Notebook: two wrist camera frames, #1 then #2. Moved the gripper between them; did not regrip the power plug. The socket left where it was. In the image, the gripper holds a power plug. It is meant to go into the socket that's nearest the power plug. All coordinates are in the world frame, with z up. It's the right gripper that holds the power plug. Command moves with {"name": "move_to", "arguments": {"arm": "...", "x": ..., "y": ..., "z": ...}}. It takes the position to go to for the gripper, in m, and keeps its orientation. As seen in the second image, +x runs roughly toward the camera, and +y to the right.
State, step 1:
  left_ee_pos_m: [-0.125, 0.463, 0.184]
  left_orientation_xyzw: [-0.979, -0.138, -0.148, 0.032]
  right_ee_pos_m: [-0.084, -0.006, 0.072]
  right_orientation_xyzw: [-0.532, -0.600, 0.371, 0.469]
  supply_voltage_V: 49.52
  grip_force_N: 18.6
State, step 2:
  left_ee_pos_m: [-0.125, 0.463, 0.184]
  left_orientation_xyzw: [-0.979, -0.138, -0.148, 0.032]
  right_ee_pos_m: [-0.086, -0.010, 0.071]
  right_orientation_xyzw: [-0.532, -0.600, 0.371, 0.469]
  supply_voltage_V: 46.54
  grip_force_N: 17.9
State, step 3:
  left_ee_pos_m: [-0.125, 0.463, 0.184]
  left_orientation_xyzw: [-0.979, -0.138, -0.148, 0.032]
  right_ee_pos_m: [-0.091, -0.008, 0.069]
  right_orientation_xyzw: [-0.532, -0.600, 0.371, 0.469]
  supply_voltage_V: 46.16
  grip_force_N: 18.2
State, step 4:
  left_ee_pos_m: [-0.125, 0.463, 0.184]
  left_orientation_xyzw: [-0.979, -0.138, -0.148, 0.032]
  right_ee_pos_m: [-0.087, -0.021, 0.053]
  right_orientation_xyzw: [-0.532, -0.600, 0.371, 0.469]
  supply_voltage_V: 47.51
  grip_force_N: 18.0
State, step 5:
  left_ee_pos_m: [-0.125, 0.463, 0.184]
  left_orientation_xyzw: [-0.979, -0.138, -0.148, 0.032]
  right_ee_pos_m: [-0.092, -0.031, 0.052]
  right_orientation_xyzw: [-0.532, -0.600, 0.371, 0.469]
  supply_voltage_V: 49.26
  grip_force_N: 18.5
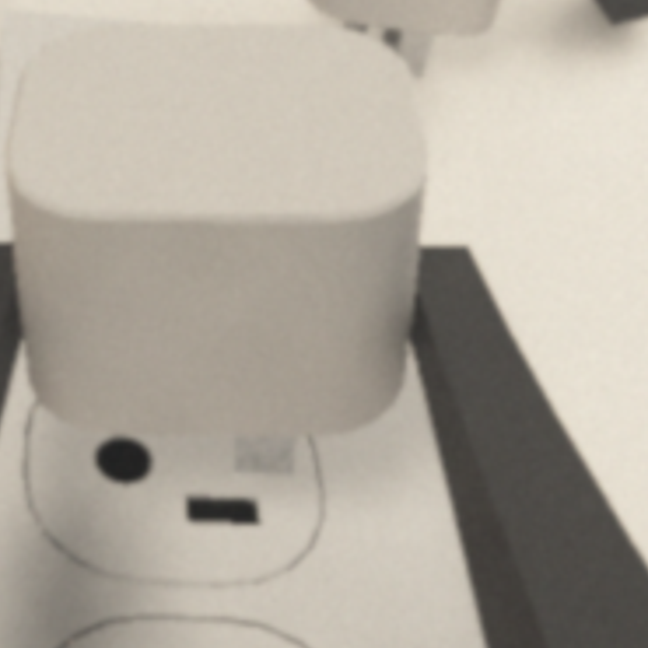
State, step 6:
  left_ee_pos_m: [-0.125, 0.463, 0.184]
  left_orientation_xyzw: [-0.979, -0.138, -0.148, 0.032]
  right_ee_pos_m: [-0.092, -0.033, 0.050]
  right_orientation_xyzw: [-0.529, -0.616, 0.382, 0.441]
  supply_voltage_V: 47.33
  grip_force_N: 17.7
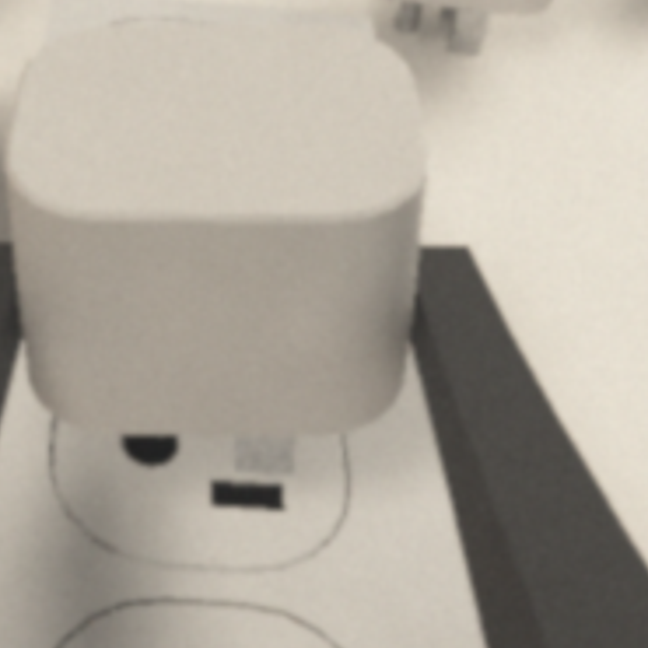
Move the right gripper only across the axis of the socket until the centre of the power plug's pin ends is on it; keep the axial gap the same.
{"name": "move_to", "arguments": {"arm": "right", "x": -0.096, "y": -0.034, "z": 0.050}}
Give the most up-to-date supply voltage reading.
47.33 V
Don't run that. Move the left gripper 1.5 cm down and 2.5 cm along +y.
{"name": "move_to", "arguments": {"arm": "left", "x": -0.125, "y": 0.488, "z": 0.169}}
